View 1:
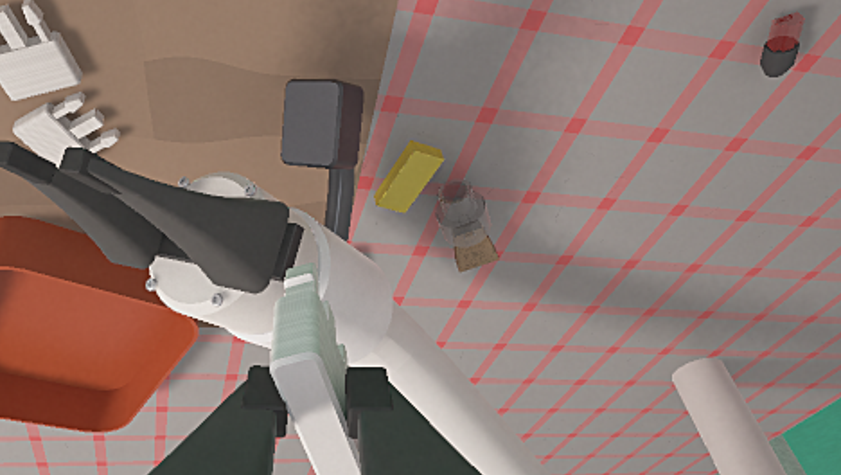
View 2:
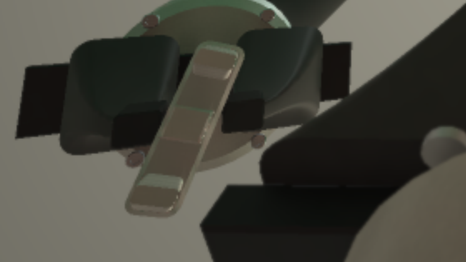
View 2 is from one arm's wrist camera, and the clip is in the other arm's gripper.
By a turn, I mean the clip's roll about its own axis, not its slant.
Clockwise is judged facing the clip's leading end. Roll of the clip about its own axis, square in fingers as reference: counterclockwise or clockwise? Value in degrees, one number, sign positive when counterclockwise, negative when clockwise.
-18

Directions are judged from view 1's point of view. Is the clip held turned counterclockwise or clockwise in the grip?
counterclockwise

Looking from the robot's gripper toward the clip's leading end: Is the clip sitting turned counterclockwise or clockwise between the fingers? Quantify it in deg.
18° counterclockwise

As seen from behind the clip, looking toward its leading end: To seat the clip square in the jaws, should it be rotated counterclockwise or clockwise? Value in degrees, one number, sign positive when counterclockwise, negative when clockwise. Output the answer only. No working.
-18
